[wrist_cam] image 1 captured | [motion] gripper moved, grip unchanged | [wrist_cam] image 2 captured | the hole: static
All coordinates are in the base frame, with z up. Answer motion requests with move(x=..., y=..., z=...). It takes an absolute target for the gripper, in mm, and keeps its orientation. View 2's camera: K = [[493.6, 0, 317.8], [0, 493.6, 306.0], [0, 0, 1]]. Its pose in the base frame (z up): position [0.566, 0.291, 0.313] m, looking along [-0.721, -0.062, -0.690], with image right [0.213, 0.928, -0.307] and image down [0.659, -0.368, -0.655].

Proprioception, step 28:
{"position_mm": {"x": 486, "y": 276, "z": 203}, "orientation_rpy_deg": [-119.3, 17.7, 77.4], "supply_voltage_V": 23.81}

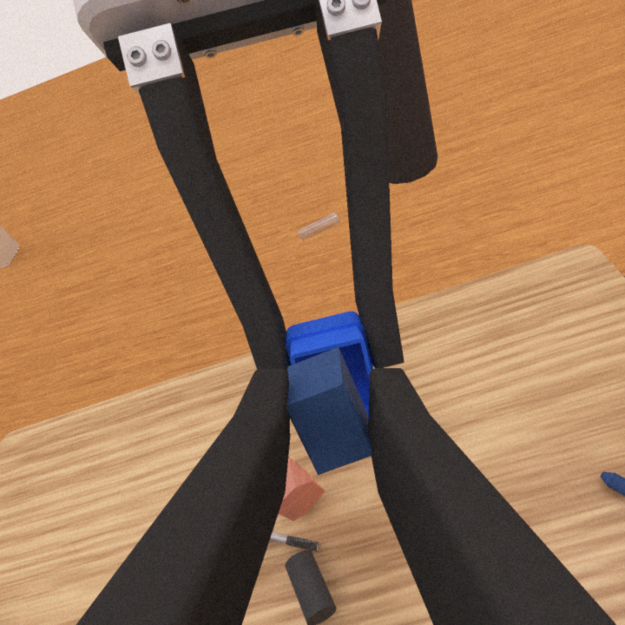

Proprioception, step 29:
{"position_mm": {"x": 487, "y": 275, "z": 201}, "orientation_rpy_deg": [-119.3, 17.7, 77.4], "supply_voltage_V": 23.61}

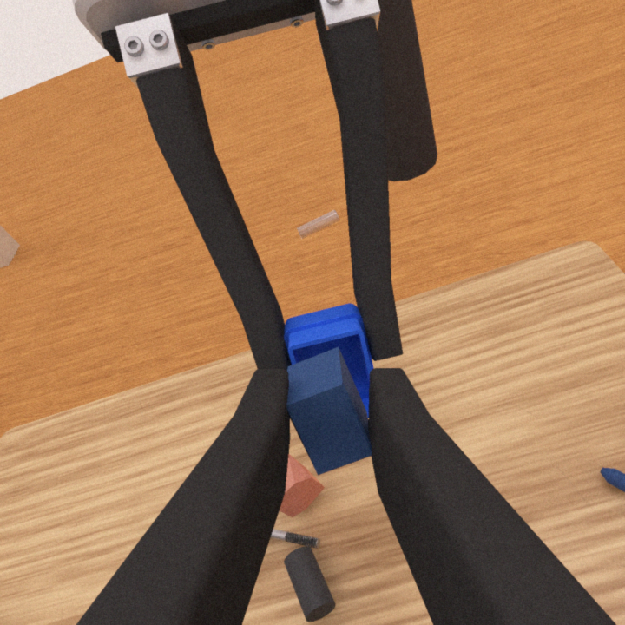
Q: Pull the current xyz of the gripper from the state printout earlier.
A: {"x": 487, "y": 275, "z": 201}

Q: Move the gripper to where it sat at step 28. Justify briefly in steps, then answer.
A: Now at {"x": 487, "y": 275, "z": 201}
Move by {"x": -1, "y": 1, "z": 2}
x: 487 - 1 = 486
y: 275 + 1 = 276
z: 201 + 2 = 203
=> move(x=486, y=276, z=203)
